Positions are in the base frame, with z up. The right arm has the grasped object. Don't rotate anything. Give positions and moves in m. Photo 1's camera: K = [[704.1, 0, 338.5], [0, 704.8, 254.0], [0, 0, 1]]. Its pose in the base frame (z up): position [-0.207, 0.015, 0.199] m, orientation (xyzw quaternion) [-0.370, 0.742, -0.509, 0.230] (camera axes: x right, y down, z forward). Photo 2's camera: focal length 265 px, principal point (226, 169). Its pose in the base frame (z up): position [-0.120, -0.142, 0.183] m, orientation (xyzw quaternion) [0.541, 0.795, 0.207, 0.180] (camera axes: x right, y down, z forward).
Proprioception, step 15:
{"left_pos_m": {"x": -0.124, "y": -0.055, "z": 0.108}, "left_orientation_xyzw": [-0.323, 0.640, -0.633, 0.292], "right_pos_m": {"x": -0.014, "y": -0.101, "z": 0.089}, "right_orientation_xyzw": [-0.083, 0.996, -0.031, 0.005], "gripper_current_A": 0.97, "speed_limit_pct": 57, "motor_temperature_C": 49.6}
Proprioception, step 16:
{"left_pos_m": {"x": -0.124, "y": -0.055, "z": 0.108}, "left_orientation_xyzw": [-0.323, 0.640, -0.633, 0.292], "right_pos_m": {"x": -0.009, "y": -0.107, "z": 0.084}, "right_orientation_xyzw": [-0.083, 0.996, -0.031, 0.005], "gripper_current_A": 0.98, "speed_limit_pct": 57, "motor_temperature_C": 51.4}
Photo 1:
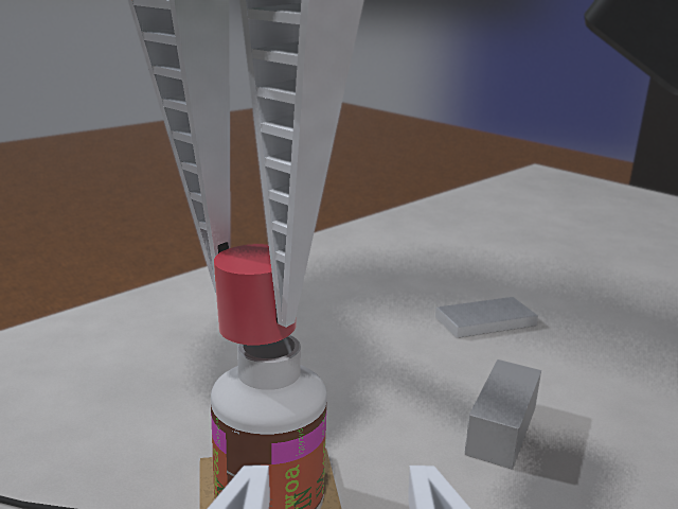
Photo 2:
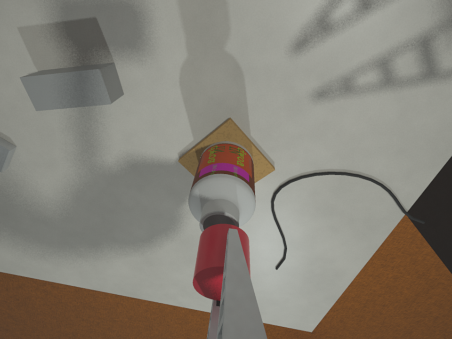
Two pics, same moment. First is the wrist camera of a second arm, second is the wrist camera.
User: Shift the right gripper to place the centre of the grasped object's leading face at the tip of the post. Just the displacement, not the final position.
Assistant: {"x": -0.001, "y": -0.004, "z": -0.009}
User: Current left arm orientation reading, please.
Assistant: [-0.323, 0.640, -0.633, 0.292]
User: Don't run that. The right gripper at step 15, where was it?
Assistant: {"x": -0.014, "y": -0.101, "z": 0.089}
